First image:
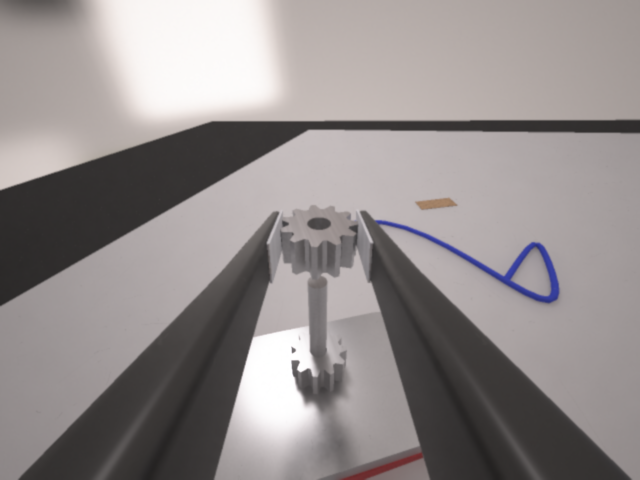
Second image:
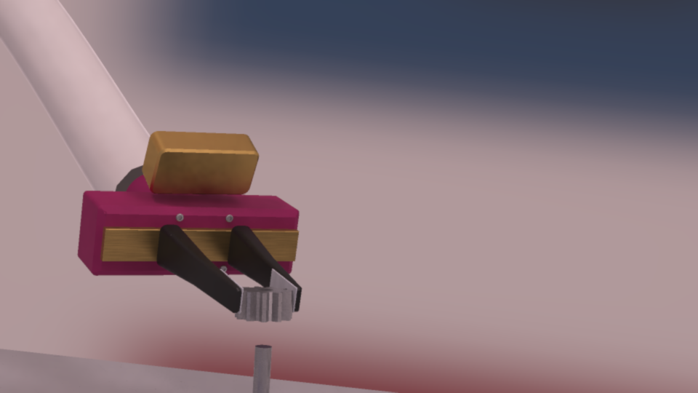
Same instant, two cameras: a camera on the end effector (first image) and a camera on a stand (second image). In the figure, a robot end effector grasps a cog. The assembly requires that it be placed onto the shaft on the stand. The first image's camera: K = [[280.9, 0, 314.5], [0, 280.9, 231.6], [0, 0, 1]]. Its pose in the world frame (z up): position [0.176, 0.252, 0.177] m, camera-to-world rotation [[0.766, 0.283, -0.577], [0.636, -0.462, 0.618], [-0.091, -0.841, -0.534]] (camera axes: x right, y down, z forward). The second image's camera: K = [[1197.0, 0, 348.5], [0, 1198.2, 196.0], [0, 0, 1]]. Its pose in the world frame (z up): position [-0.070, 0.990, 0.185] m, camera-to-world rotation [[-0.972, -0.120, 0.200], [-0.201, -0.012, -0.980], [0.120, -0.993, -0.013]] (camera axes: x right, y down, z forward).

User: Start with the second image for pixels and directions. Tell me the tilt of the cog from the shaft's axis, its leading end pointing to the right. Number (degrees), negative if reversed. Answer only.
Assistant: +1
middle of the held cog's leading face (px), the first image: (319, 254)
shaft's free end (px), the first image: (317, 281)
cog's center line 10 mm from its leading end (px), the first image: (319, 236)
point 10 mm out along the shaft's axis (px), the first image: (317, 265)
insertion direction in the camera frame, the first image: [0.01, 0.85, 0.52]
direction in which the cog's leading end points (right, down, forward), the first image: [0.01, 0.83, 0.55]
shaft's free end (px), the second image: (263, 346)
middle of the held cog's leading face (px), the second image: (263, 318)
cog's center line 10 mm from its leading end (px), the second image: (264, 300)
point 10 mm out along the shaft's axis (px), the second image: (264, 329)
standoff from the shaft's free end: 16.3 mm
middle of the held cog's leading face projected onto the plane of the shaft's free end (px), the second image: (261, 346)
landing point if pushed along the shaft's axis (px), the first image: (319, 282)
